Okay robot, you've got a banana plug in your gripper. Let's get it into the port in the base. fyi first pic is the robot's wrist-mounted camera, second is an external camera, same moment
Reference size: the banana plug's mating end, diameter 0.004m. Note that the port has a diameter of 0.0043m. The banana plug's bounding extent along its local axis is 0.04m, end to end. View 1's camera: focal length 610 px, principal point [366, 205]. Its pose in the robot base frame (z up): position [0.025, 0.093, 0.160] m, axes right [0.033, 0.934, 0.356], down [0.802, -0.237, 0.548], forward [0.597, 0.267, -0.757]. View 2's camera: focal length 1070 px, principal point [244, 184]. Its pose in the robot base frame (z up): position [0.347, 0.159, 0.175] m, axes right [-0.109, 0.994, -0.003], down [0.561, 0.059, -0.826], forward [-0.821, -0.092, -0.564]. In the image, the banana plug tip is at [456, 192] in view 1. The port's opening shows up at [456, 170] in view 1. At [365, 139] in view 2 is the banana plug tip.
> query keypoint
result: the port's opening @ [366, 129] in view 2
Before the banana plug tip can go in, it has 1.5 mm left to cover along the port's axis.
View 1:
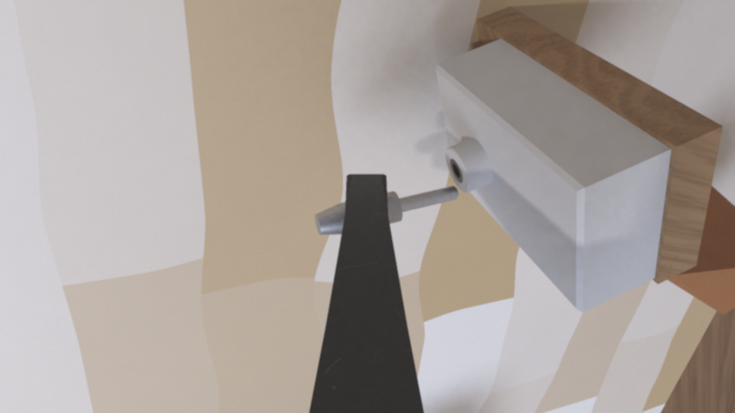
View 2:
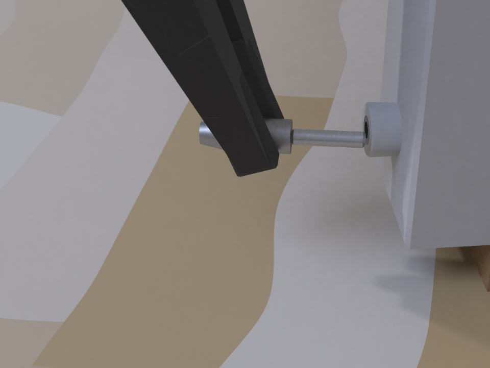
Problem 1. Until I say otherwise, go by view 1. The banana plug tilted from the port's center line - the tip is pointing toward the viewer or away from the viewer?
away
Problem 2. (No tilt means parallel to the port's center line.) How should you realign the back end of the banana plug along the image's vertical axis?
Tilt it down
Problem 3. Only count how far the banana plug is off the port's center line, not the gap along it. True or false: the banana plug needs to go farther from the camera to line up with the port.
False
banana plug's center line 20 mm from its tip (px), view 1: [389, 207]
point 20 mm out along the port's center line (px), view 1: [390, 198]
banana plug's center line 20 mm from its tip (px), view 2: [283, 136]
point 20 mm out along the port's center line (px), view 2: [286, 133]
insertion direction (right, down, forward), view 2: [1.00, -0.05, 0.07]
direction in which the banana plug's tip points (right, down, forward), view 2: [0.99, 0.05, -0.11]
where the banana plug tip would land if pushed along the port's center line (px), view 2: [371, 139]
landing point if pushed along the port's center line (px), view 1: [461, 190]
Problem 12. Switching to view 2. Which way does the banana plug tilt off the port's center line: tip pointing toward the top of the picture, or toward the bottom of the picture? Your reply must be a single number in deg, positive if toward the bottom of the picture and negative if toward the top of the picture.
5
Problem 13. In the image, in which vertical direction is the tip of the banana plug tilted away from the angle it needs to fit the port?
Down
